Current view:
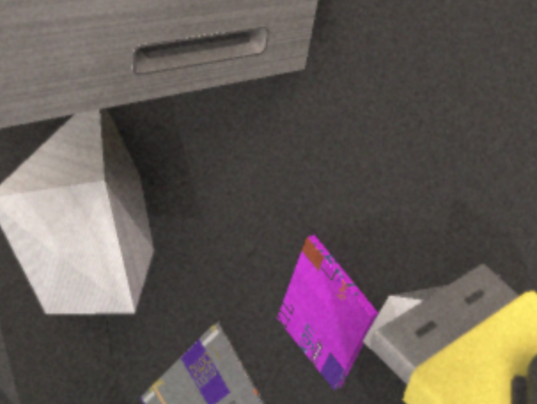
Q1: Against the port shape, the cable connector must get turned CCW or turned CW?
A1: CW
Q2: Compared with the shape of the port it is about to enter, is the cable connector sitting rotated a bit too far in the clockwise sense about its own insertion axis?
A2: No
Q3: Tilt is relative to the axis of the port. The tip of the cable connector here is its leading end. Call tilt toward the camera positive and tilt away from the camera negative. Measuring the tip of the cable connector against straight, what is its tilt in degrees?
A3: +2°
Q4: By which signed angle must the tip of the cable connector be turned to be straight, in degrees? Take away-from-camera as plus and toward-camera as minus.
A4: +2°
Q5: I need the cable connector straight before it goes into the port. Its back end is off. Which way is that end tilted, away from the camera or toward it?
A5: Away from the camera.
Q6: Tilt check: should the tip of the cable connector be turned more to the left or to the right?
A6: right
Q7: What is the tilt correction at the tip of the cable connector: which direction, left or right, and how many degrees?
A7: Right, 2°
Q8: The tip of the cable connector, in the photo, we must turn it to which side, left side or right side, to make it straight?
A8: right
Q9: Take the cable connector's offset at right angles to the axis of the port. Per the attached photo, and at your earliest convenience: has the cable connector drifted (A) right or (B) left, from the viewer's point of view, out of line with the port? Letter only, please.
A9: B
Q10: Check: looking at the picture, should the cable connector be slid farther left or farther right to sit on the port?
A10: Farther right
